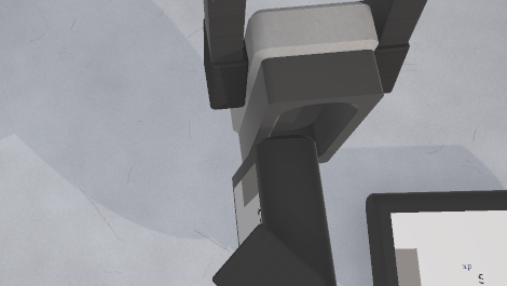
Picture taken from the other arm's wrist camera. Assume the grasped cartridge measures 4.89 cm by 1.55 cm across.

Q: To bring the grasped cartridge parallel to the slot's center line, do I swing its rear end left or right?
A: right
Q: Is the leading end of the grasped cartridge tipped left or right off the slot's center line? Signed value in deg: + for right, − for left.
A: +2
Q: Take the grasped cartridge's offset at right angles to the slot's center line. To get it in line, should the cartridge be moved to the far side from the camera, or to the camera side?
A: To the camera side, 9.7 mm.
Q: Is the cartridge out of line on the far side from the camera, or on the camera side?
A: On the far side from the camera, 9.7 mm.
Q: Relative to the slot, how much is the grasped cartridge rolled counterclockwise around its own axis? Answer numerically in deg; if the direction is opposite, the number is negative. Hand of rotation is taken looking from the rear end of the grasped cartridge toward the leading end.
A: -4
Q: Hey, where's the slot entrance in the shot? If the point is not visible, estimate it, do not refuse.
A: [302, 137]
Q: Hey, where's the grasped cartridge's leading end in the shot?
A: [269, 158]
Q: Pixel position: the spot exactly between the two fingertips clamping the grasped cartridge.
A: [259, 264]
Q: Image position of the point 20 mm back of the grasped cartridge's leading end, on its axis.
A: [277, 230]
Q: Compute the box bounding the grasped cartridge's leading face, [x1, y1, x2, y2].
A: [235, 135, 309, 176]
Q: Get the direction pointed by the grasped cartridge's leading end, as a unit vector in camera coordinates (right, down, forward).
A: [-0.04, -0.93, 0.36]
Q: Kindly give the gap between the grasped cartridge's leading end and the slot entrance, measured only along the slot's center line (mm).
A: 1.9 mm
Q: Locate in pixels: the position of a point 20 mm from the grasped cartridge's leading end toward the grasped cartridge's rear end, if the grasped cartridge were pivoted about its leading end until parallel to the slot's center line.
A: [280, 229]
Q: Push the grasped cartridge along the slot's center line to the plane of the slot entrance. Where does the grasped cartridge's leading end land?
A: [268, 152]
